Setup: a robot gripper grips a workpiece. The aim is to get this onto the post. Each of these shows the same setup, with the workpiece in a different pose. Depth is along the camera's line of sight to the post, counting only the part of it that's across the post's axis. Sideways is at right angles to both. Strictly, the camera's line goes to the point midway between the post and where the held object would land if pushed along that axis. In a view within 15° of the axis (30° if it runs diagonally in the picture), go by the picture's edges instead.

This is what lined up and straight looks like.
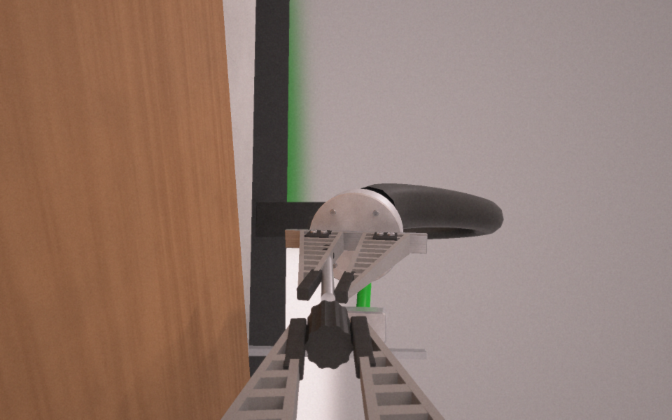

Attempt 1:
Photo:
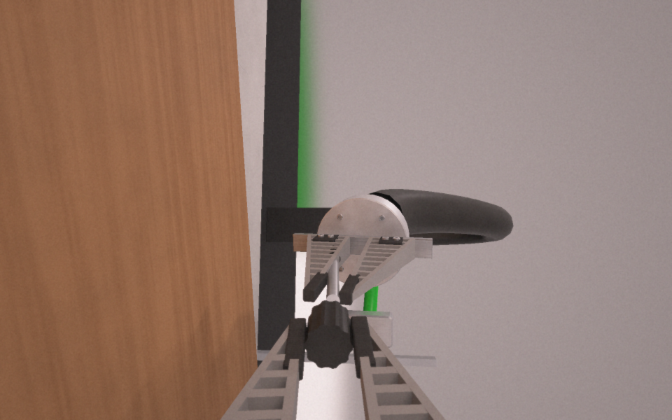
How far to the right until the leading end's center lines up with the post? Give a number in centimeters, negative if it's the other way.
0.1
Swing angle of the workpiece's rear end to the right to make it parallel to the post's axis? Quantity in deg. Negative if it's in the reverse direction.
0
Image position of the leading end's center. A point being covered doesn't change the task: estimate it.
(329,319)
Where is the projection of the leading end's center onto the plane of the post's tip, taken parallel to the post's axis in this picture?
(330,295)
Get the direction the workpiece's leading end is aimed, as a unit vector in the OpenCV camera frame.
[0.00, -0.16, 0.99]

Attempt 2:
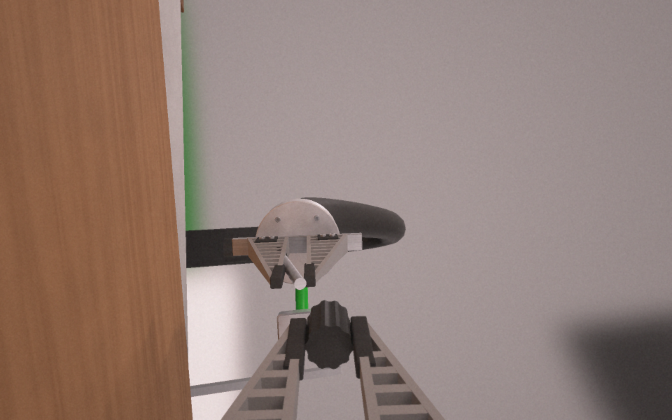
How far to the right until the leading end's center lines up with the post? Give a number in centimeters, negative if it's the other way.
-0.1
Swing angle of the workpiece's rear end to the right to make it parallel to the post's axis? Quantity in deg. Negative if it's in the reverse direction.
16
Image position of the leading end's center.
(328,319)
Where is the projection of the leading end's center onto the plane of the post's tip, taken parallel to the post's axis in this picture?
(302,283)
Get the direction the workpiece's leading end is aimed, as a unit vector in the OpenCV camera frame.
[-0.03, -0.18, 0.98]

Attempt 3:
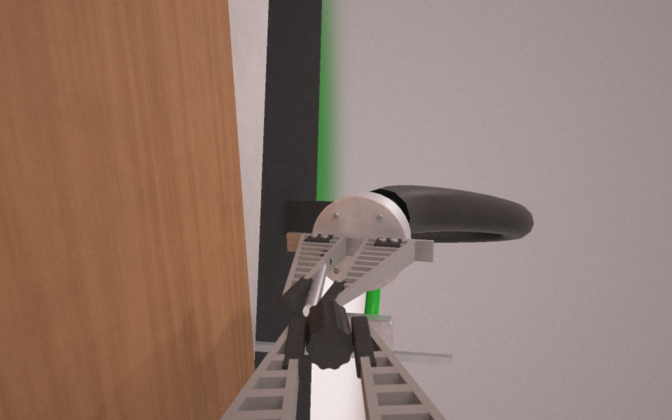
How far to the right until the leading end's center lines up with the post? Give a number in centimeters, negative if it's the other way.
-0.8
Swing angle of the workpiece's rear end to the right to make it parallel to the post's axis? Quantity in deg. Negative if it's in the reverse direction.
-8
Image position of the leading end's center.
(326,319)
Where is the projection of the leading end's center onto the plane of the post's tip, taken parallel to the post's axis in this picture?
(328,309)
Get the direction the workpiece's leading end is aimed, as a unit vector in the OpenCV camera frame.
[-0.08, -0.21, 0.97]

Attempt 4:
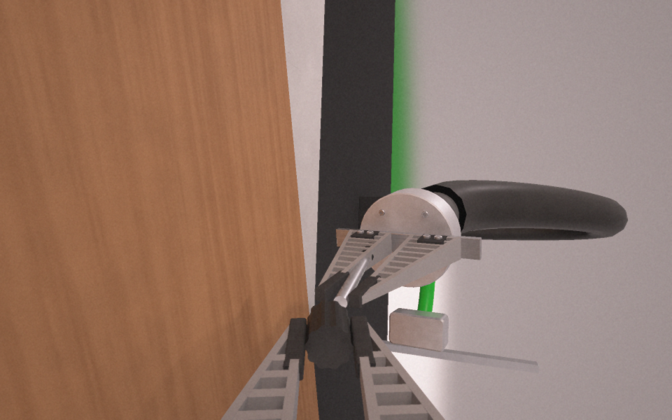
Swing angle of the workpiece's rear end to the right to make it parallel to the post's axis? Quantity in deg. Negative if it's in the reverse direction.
-14
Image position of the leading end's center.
(328,319)
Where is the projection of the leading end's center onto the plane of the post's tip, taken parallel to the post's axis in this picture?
(340,298)
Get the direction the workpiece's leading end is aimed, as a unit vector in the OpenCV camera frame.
[-0.03, -0.18, 0.98]

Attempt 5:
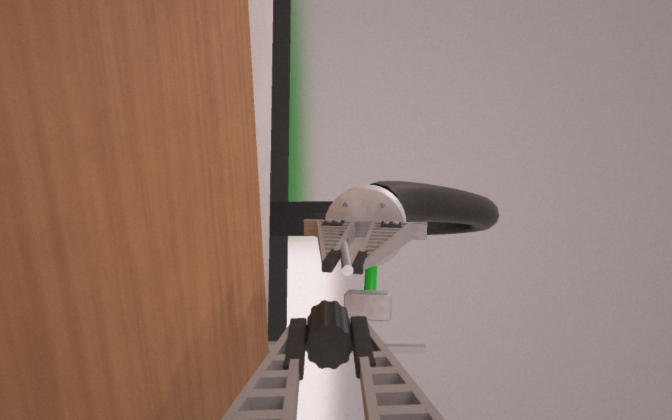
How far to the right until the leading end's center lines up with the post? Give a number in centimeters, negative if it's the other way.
1.2
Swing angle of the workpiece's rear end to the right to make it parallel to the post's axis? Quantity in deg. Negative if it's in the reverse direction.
0
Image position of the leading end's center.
(328,319)
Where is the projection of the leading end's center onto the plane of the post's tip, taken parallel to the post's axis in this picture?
(327,268)
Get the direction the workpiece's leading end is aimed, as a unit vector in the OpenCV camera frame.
[-0.03, -0.18, 0.98]

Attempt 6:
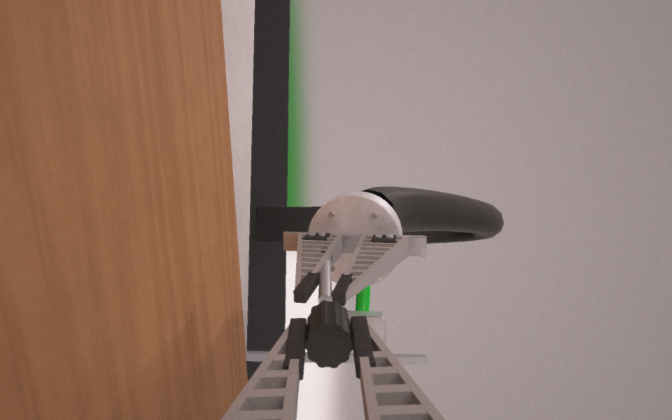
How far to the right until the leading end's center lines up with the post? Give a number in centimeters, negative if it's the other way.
-0.1
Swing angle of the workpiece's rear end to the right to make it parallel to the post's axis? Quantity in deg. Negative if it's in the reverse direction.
0
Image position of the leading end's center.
(328,319)
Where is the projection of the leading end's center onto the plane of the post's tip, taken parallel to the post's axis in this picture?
(328,302)
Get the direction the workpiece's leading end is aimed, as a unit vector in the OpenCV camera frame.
[-0.03, -0.15, 0.99]

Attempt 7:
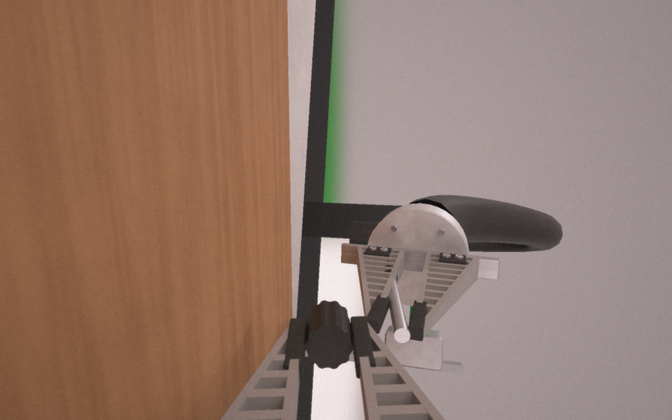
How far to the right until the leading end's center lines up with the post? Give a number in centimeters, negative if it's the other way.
3.2
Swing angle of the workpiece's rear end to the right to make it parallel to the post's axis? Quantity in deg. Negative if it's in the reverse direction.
-6
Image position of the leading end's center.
(328,319)
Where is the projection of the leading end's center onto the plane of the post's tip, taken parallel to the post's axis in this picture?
(329,316)
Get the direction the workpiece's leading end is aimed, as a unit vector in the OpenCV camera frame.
[-0.03, -0.18, 0.98]
